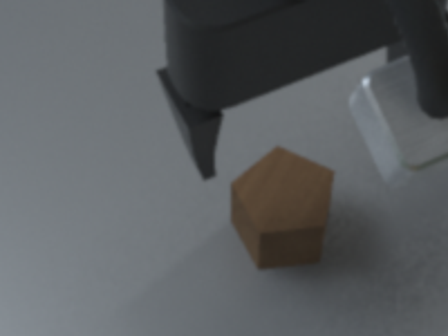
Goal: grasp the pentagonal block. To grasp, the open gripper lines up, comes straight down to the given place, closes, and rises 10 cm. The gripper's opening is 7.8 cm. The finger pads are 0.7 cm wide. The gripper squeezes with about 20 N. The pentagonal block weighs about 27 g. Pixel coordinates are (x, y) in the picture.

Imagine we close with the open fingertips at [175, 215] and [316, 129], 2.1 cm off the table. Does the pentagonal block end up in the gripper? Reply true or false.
false
